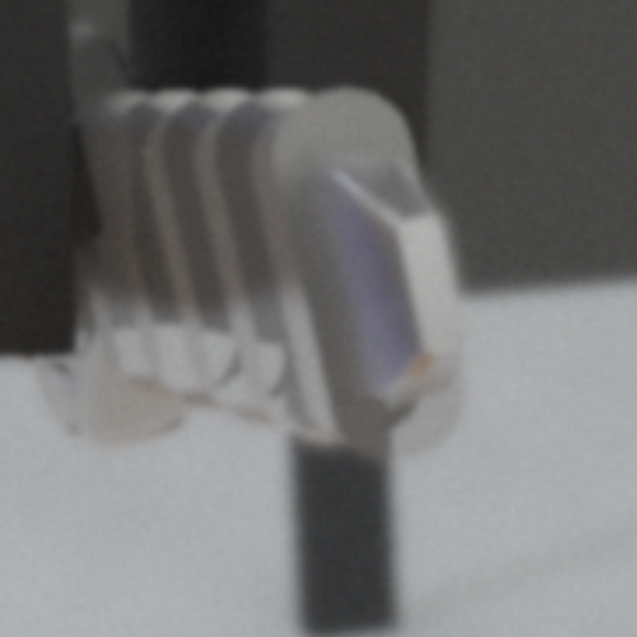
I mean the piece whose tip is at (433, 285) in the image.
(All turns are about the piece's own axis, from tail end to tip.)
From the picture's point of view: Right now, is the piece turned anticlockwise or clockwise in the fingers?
anticlockwise

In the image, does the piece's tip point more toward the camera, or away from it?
toward

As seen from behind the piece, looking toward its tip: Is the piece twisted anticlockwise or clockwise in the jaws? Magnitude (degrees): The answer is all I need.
clockwise, 11 degrees

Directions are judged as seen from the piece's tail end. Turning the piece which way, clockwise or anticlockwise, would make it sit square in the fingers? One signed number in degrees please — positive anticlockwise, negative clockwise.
11

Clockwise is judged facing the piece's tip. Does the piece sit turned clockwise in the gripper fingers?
no
